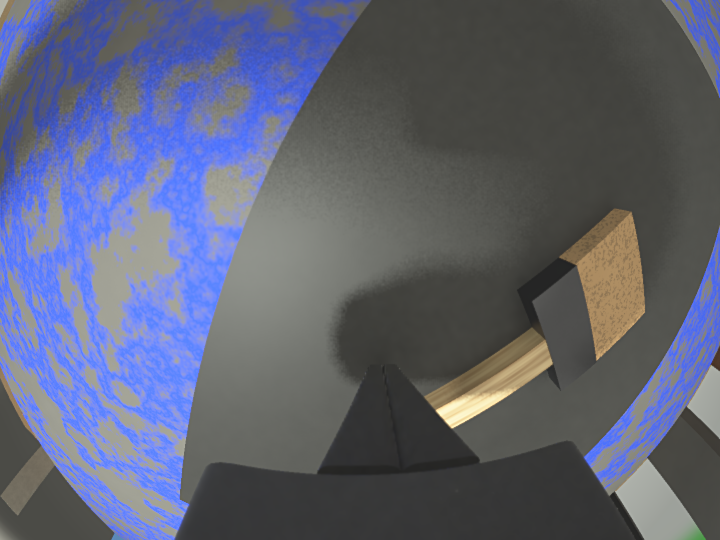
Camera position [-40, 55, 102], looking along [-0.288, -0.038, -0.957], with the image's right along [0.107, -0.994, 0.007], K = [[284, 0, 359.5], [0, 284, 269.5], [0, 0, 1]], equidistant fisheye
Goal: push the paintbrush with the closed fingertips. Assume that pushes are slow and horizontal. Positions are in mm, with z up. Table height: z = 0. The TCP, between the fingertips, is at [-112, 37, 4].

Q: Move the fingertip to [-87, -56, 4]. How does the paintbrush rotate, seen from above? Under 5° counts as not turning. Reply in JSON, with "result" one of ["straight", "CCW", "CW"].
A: {"result": "straight"}
